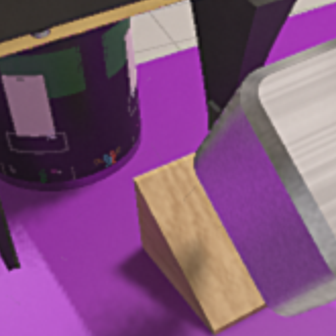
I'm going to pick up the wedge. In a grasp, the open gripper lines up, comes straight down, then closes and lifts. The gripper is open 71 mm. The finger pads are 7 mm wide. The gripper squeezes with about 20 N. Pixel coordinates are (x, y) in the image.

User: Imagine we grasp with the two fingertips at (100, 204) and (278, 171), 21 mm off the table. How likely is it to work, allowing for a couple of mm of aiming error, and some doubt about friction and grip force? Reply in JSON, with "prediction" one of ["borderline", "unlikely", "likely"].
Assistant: {"prediction": "borderline"}
